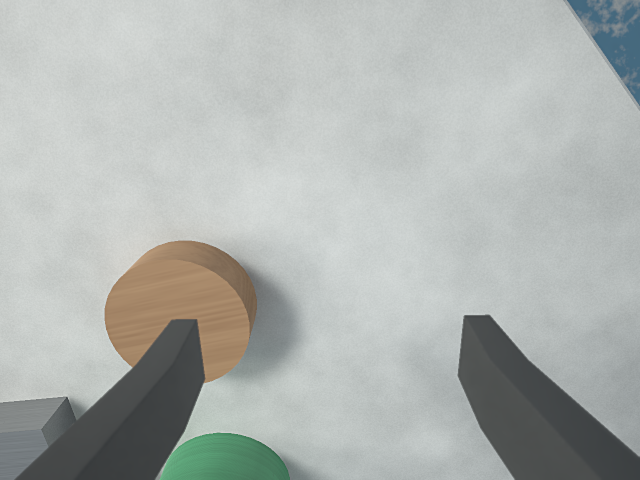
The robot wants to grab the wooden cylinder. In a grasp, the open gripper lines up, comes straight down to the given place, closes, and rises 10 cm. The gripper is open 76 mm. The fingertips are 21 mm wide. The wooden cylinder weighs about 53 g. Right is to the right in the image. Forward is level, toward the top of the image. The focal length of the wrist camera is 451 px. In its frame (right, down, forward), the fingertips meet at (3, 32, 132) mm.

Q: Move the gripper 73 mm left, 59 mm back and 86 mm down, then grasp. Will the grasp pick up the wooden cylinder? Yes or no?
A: Yes
